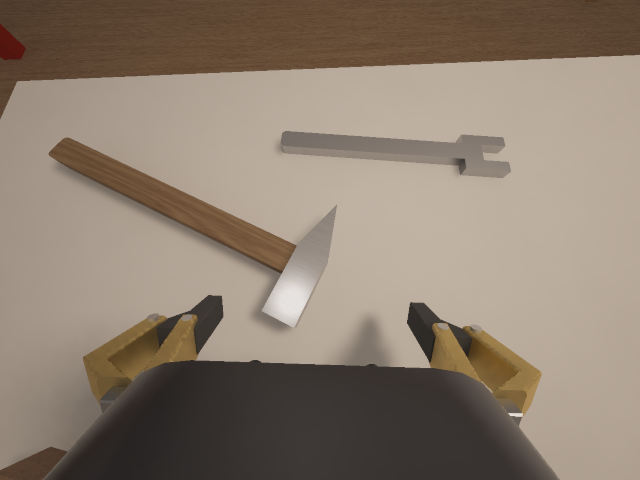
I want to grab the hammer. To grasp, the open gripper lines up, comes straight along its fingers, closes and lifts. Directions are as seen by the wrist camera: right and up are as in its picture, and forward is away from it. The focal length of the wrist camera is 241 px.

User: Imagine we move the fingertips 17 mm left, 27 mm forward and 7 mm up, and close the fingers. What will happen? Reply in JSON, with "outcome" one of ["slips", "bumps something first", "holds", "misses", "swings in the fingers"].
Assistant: {"outcome": "holds"}
